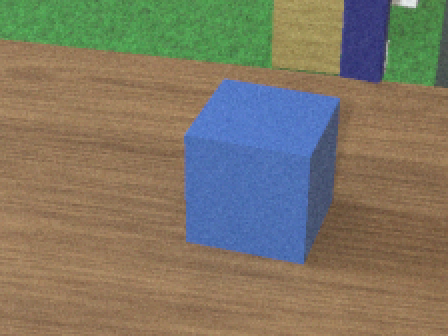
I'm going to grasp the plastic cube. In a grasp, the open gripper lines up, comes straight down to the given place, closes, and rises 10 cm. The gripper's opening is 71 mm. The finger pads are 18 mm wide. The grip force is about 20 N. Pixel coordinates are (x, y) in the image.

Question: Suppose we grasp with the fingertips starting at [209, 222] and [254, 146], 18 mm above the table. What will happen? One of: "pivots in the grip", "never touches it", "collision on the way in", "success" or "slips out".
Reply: success
